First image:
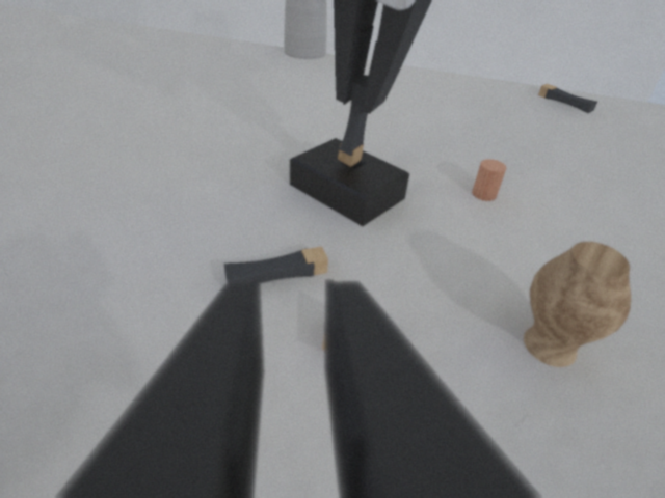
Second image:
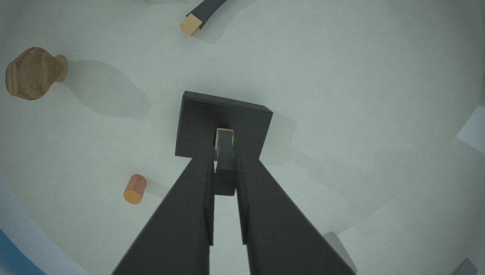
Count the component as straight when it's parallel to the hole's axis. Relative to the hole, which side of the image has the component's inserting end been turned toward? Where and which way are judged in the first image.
Left
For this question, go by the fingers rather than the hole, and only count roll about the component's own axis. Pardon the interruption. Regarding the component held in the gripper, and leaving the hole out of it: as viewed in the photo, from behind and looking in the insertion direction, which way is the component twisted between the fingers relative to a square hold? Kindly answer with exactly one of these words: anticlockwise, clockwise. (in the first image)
clockwise
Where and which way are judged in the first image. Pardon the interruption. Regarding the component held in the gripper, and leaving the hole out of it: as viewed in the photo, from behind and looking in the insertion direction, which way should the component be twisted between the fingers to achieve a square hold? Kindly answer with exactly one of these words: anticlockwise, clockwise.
anticlockwise
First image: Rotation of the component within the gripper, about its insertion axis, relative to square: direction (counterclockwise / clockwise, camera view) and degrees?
clockwise, 7.6°
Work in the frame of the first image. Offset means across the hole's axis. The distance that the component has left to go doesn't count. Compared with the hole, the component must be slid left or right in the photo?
Right
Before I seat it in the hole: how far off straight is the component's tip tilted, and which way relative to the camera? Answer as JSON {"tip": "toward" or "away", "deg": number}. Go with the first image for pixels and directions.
{"tip": "away", "deg": 3.9}
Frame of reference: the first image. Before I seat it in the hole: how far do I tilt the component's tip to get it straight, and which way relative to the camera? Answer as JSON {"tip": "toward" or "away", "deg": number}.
{"tip": "toward", "deg": 3.9}
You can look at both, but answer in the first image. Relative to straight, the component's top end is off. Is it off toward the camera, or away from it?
toward
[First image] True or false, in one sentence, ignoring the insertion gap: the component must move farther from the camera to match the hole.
True, it must move farther from the camera.
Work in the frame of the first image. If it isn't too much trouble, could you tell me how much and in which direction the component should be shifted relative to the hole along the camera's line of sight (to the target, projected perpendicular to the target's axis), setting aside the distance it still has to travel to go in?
2.7 mm away from the camera
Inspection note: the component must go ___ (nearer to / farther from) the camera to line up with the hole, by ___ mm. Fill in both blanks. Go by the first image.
Farther from, 2.7 mm
